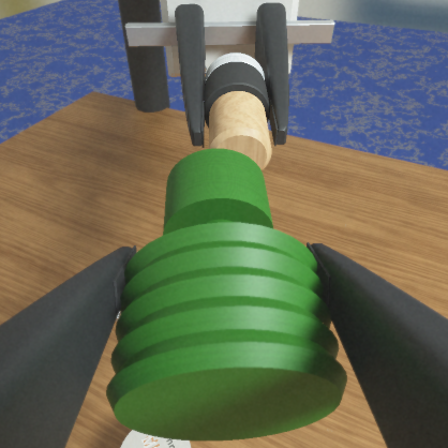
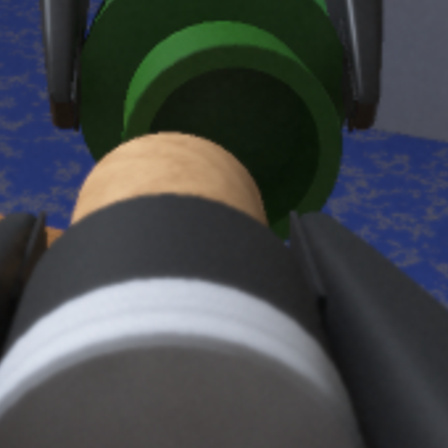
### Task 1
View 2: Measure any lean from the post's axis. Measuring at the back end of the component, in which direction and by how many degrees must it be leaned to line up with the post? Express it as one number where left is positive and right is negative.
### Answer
-2°

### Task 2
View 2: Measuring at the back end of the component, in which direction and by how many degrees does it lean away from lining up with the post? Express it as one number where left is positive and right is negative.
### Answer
+2°

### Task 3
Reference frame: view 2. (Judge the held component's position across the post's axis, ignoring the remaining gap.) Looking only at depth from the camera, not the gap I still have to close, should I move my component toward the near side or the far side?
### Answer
Toward the far side.

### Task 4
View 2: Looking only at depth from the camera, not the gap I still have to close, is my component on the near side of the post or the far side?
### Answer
It's on the near side.

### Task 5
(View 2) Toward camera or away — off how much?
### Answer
2 mm toward the camera.

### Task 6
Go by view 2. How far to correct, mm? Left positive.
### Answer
9 mm

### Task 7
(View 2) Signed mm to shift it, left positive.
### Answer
9 mm
